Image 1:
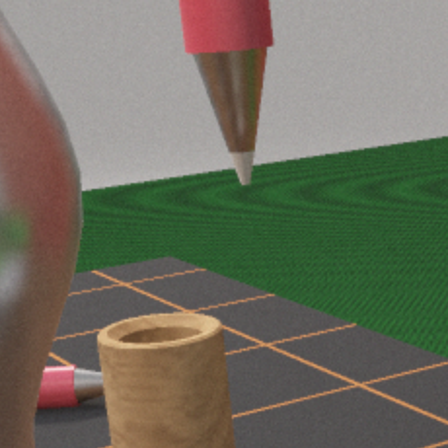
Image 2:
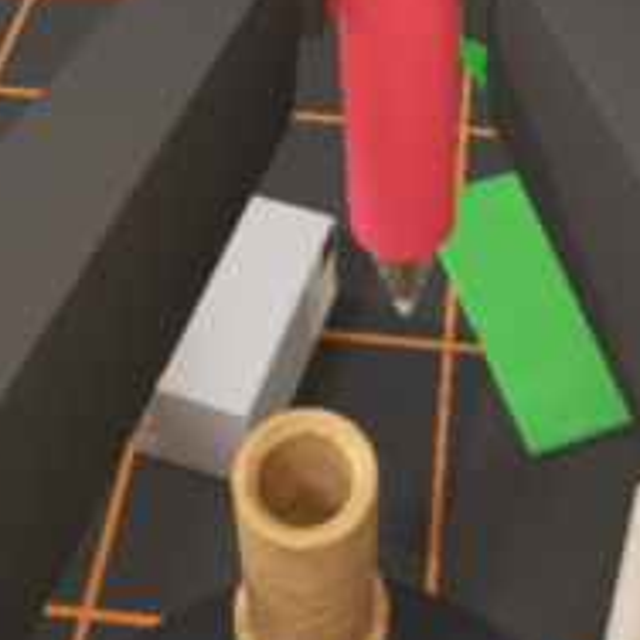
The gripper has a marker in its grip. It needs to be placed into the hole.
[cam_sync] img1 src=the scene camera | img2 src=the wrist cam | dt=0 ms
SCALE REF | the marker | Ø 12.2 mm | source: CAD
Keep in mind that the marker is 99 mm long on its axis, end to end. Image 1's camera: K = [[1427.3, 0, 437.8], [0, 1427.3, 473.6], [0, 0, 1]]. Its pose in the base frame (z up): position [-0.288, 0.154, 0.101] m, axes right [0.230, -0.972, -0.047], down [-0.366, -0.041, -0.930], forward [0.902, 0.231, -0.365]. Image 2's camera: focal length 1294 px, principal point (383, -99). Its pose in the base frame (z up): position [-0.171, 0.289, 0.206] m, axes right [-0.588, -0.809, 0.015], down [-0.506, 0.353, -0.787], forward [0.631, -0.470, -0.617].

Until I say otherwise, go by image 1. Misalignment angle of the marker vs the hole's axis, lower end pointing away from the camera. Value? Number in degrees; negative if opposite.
-2

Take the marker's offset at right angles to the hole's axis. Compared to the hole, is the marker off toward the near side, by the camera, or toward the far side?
Toward the near side, 5.9 mm.

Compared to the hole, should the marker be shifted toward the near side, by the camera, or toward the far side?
Toward the far side, 5.9 mm.
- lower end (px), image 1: (245, 184)
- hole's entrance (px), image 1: (159, 328)
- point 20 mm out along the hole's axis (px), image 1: (143, 194)
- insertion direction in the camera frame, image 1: [0.05, 0.93, 0.36]
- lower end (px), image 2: (405, 311)
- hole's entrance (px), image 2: (305, 473)
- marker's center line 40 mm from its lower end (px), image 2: (400, 87)
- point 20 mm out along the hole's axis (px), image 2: (301, 387)
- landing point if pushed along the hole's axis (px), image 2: (401, 405)
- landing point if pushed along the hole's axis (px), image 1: (259, 329)

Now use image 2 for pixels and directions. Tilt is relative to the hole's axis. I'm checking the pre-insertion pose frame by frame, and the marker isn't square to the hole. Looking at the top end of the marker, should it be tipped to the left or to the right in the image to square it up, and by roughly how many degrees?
To the right, about 2°

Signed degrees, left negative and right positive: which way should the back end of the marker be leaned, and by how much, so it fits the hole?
+2°
